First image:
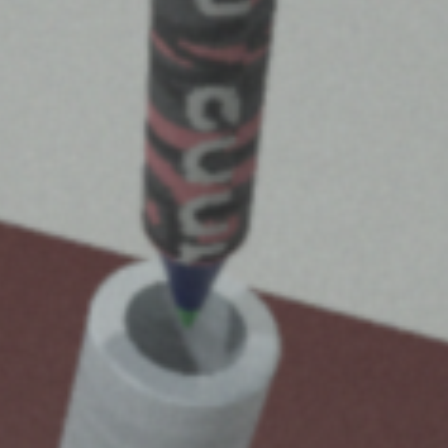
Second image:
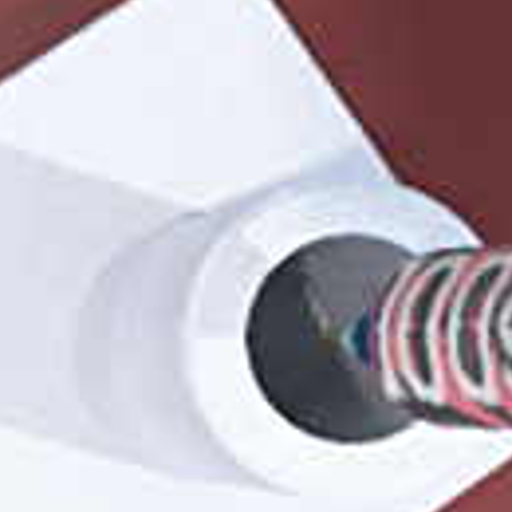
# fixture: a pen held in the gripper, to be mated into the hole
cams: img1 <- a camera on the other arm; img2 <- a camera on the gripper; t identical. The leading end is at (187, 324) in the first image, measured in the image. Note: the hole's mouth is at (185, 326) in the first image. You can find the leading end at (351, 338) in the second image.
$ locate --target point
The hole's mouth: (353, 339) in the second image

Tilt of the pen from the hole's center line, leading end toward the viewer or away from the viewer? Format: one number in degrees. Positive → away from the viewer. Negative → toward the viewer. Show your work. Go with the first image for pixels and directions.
Leading end at (187, 324)
30 mm back along its center line: (208, 61)
If it were straight, that would be at (269, 29)
The difference has a component of 40.2 px toward the viewer
At about 8.99 px/mm, that's 40.2 / 8.99 = 4.5 mm
Its rear end leans asin(4.5 / 30) = 9° that way, so its leading end points away from the viewer
Final answer: +9
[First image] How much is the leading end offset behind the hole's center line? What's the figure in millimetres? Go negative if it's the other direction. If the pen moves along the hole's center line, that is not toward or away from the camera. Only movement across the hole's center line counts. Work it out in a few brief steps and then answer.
Leading end at (187, 324), hole at (185, 326)
Gap along the axis ≈ 0.2 mm
Pushed straight in, it lands at (187, 325)
Its miss has a component of 1.0 px away from the viewer
Scale that way ≈ 9.3 px/mm
Offset = 1.0 / 9.3 = 0.1 mm
Final answer: +0.1
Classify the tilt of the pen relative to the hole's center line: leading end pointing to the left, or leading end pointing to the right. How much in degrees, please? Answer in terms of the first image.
right, 6°
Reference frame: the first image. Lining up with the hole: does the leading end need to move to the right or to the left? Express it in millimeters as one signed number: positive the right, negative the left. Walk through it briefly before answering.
Leading end at (187, 324), hole at (185, 326)
Gap along the axis ≈ 0.2 mm
Pushed straight in, it lands at (187, 325)
Its miss has a component of 0.9 px to the right
Scale that way ≈ 12.72 px/mm
Offset = 0.9 / 12.72 = 0.1 mm
Final answer: -0.1
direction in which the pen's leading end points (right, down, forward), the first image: [0.02, 0.71, 0.71]
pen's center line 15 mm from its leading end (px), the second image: (472, 338)
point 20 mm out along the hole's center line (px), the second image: (433, 332)
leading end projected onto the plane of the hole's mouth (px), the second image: (350, 338)
